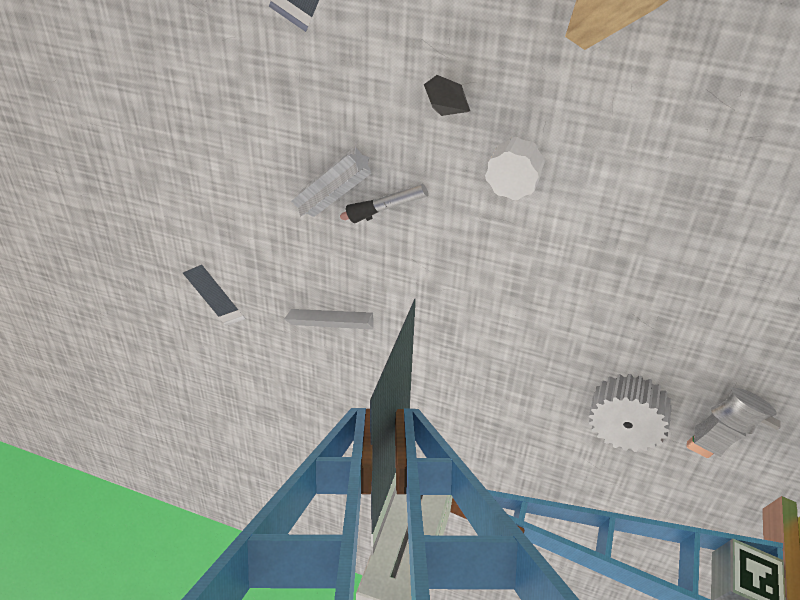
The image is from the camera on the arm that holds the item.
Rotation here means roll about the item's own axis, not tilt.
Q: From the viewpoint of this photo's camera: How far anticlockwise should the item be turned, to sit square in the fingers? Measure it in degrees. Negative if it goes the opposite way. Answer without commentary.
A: 18
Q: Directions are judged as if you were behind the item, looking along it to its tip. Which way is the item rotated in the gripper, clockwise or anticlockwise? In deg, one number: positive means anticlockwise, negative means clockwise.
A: -18
